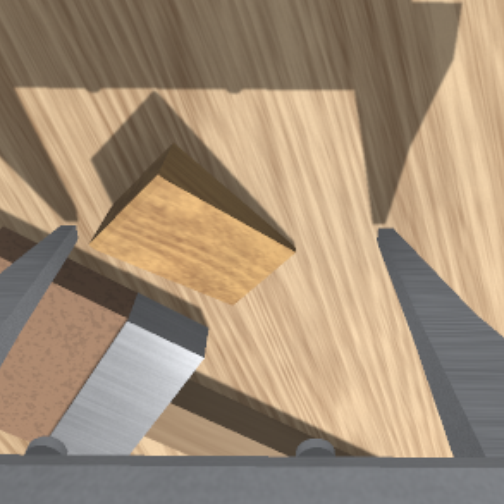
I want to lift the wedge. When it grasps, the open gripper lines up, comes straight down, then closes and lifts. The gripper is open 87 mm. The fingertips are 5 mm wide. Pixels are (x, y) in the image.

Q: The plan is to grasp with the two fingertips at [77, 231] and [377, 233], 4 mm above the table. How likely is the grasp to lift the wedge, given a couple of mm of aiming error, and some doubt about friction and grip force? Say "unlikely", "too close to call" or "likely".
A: likely
